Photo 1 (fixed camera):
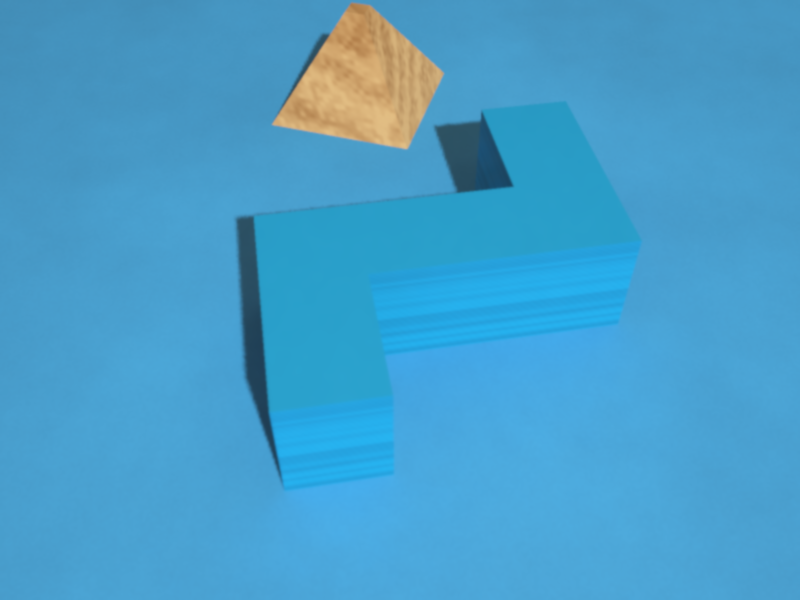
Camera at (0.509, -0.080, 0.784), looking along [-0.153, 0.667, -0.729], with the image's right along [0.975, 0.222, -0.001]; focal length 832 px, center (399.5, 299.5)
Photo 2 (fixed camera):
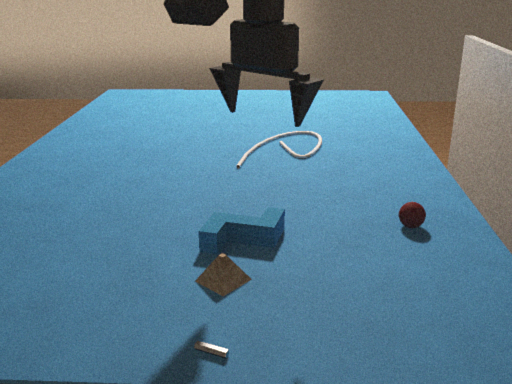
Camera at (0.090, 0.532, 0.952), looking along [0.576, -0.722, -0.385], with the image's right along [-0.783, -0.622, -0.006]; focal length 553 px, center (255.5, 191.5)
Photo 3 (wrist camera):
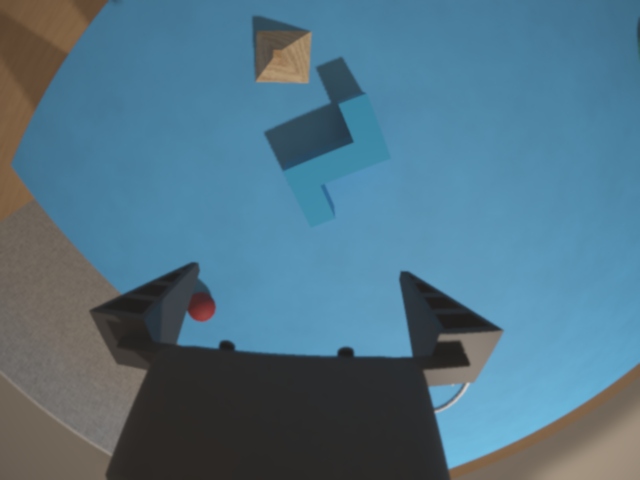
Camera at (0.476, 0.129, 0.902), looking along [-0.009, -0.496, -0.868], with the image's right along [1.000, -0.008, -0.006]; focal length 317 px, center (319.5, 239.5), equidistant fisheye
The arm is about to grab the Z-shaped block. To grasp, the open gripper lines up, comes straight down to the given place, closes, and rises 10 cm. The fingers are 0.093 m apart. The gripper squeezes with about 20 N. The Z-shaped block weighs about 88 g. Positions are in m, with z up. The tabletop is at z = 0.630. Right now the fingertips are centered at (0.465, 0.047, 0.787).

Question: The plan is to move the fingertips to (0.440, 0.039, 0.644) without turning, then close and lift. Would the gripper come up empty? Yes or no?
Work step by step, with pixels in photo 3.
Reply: Open fingertips: (228, 181) and (334, 184)
Their height above the table: 0.014 m
Way in: clear.
The fingers overlap it by 0.014 m from their tips.
Width at the pads: 0.024 m
Once gripped, the pads press on it about 10° from head-on.
Weight: about 88 g
Center of mass: (336, 159), 0.031 m horizontally from the middle of where it's gripped
The pads can hold that.
Answer: No

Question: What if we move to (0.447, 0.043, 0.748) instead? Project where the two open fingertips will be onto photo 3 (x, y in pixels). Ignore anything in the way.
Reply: (194, 234) and (354, 240)

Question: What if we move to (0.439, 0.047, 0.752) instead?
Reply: (178, 231) and (340, 238)
